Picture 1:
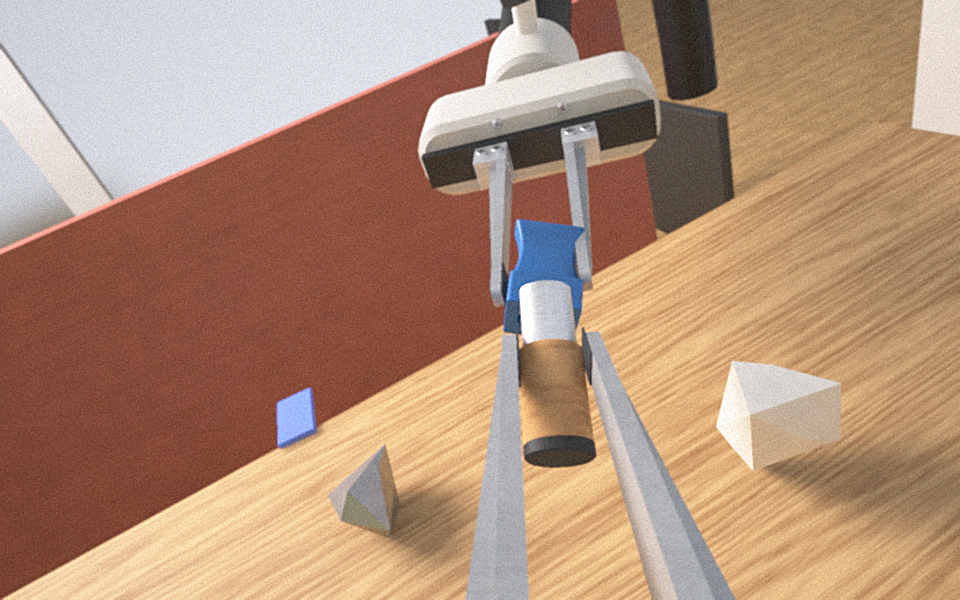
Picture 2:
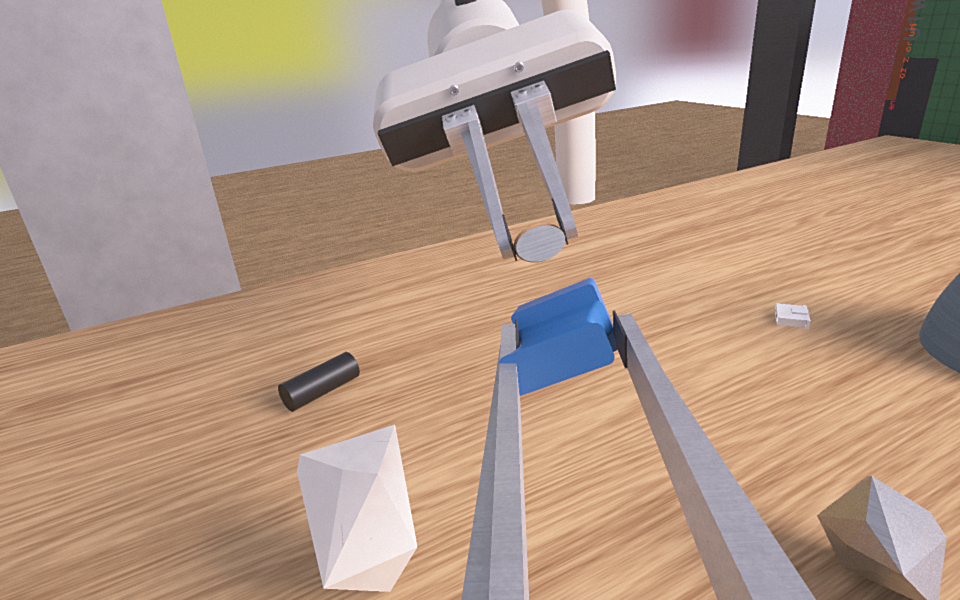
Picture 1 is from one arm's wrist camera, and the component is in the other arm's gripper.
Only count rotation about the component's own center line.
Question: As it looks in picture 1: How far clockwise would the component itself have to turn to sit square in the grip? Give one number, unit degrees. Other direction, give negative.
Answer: -18.0

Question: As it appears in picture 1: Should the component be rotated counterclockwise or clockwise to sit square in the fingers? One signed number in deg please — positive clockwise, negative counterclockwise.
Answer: -18.0
